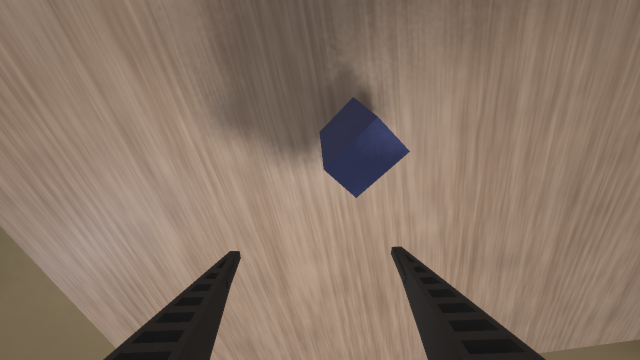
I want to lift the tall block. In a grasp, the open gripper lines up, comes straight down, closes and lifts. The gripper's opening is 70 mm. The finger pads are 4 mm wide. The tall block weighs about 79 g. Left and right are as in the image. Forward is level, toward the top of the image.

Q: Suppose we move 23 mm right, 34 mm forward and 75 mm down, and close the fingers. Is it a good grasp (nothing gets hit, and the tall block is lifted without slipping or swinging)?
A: Yes.

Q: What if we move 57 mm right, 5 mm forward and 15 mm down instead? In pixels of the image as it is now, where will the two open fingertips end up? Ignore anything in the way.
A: (359, 223) and (492, 220)

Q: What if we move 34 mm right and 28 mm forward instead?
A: (312, 201) and (478, 197)

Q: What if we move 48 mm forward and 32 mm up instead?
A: (179, 198) and (451, 192)
